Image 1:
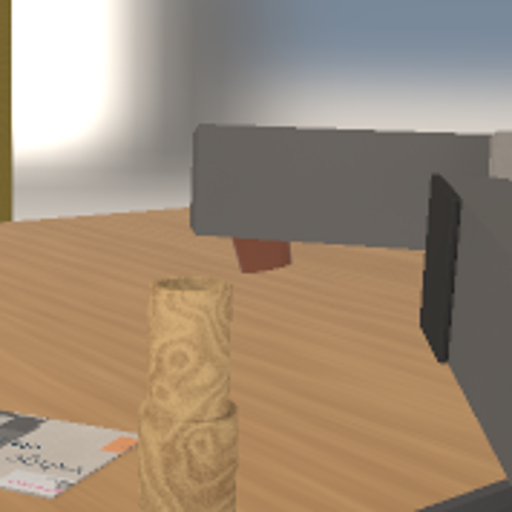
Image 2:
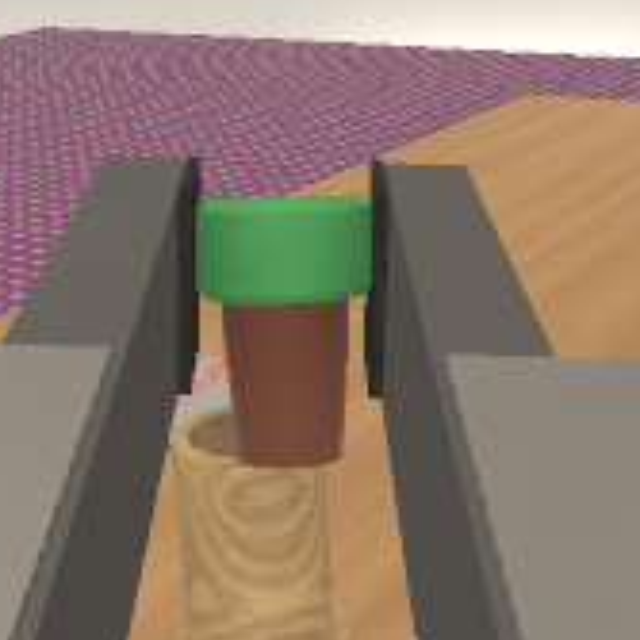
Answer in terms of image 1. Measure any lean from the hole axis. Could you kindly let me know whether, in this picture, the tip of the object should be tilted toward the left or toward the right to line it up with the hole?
The tip should be tilted toward the left.

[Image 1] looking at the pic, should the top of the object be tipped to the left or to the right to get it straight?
right

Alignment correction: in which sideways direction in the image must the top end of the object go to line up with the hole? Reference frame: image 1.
Right

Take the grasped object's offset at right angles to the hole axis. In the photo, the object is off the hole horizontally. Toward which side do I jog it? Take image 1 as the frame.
The left side

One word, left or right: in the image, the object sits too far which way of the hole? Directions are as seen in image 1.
right

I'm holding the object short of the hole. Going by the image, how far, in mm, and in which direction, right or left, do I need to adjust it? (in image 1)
16.9 mm, left

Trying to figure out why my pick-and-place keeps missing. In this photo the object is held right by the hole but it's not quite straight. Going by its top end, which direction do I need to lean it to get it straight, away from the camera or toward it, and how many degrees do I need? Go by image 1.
Toward the camera, 5°
